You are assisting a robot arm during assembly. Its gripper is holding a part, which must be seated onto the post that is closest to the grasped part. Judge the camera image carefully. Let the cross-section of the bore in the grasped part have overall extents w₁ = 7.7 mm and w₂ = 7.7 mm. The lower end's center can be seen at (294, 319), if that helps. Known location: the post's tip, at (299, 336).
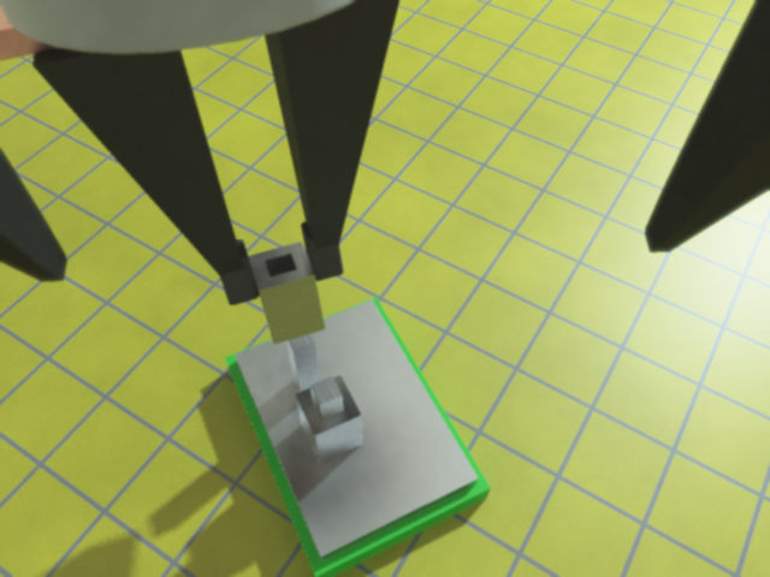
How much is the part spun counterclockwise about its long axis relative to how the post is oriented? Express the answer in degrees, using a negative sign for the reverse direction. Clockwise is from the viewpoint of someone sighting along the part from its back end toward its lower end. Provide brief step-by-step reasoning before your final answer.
Across its lower end, its midline runs from (268, 327) to (319, 312)
Matched to the post, that would run from (269, 329) to (318, 310)
So it's rolled about 7° clockwise
Answer: -7
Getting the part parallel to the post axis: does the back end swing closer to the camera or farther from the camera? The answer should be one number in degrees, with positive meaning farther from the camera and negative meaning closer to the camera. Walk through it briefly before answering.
If it were straight, the part would be seen about 34° from end-on
It's seen about 46° from end-on
Its back end leans 46 - 34 = 12° farther from the camera, so its lower end points closer to the camera
Answer: -12
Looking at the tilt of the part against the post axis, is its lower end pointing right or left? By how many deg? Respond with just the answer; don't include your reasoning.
3° right
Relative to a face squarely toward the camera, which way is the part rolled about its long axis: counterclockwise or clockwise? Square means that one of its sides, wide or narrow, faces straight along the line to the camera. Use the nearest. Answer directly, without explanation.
counterclockwise
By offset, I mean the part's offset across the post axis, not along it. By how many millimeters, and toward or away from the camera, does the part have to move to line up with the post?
1.5 mm away from the camera.
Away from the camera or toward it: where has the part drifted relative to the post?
Toward it
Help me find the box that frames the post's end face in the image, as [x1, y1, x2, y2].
[284, 323, 314, 350]
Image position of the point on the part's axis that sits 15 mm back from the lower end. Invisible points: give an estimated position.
(285, 282)
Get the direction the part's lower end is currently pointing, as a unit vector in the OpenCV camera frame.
[0.08, 0.73, 0.68]
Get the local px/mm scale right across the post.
3.2
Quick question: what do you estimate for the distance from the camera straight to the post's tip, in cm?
21.8 cm
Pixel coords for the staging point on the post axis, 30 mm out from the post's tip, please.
(289, 279)
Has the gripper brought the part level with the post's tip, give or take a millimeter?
no
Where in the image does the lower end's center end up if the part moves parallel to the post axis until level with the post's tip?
(297, 341)
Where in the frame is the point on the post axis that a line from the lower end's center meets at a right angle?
(295, 315)
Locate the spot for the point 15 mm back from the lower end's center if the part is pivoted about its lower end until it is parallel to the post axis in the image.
(289, 290)
